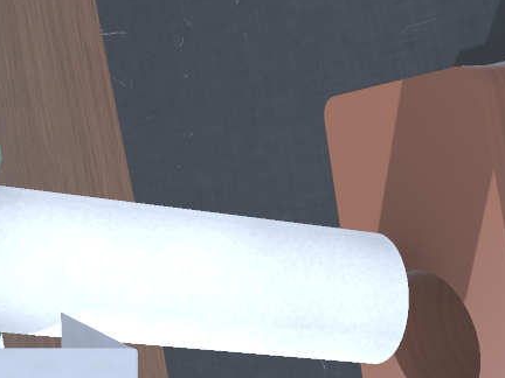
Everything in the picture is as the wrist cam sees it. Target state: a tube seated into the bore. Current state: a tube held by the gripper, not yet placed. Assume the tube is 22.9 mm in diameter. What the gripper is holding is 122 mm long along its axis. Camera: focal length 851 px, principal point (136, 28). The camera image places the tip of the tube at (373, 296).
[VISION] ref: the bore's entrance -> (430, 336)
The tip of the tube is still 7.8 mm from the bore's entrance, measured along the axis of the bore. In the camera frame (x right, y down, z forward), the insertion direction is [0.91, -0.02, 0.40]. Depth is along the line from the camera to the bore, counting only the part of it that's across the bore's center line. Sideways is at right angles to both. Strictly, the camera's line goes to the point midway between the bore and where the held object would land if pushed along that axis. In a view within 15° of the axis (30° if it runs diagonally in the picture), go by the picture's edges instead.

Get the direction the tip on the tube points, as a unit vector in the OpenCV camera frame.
[0.96, 0.17, 0.24]
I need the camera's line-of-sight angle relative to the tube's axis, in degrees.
59
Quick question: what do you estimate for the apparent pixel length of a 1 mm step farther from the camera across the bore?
3.7
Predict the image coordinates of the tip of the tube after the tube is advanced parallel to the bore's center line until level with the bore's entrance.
(406, 290)
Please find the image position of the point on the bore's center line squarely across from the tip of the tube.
(396, 344)
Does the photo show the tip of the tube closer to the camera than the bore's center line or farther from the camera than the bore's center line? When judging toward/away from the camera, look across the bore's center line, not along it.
farther
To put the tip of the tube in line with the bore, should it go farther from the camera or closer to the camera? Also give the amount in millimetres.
2.8 mm closer
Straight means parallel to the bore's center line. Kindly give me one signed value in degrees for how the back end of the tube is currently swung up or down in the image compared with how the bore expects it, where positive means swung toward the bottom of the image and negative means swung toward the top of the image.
-14°
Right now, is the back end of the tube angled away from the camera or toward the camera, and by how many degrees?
Away from the camera, 5 degrees
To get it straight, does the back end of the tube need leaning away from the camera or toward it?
Toward the camera
